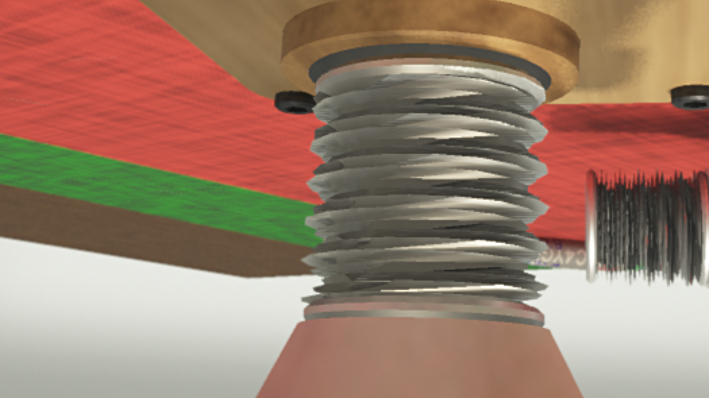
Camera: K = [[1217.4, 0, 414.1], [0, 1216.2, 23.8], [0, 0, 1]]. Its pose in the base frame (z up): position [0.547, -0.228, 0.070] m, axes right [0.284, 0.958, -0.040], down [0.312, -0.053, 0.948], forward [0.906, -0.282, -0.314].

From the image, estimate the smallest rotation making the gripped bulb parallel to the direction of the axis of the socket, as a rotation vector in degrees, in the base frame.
[1, 0, 0]

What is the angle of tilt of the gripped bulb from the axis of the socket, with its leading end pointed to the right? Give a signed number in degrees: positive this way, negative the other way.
-1

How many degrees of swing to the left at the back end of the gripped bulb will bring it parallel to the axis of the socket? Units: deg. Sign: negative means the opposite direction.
1

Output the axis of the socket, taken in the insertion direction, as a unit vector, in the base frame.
[0.00, 0.00, -1.00]

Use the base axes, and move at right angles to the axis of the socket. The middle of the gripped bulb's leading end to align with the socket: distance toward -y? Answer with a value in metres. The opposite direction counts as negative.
0.001

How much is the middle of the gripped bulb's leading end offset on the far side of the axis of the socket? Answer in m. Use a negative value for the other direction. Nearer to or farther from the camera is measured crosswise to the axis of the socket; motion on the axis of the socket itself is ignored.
-0.003

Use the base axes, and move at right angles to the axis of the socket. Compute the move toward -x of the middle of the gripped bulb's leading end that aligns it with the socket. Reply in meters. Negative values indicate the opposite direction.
-0.003

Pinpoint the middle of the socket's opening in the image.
[429, 79]

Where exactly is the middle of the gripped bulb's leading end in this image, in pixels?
[429, 84]

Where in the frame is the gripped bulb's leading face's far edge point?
[428, 110]

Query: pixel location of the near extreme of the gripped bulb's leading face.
[431, 53]

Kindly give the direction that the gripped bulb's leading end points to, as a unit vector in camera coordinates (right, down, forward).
[0.03, -0.95, 0.31]

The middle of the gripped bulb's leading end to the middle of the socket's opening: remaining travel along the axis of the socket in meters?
0.001 m

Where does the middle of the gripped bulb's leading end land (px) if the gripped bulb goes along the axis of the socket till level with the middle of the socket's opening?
[430, 73]
